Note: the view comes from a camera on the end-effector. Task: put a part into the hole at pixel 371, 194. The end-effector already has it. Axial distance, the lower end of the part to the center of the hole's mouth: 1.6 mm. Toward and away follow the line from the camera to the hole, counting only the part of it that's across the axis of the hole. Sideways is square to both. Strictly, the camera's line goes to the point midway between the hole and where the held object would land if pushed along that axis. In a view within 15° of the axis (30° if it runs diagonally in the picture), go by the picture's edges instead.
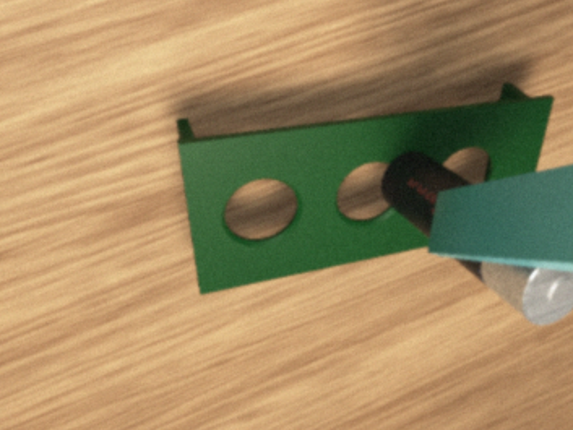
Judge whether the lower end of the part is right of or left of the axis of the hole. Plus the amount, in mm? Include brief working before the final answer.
Tip at [408, 180], hole at [371, 194]
Gap along the axis ≈ 1.6 mm
Pushed straight in, it lands at [406, 177]
Its miss has a component of 38.1 px right
Scale that way ≈ 3.42 px/mm
Offset = 38.1 / 3.42 = 11.1 mm
=> 11.1 mm right

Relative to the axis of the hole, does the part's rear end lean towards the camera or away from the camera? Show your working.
Tip at [408, 180]
50 mm back along its center line: [514, 257]
If it were straight, that would be at [497, 288]
The difference has a component of 12.3 px towards the camera
At about 2.61 px/mm, that's 12.3 / 2.61 = 4.7 mm
Its rear end leans asin(4.7 / 50) = 5° that way, so its tip points away from the camera
=> towards

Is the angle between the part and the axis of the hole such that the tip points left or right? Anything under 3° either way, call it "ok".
left

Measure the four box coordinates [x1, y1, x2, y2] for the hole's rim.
[338, 164, 402, 223]

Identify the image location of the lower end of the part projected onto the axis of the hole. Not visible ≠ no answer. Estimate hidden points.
[373, 197]
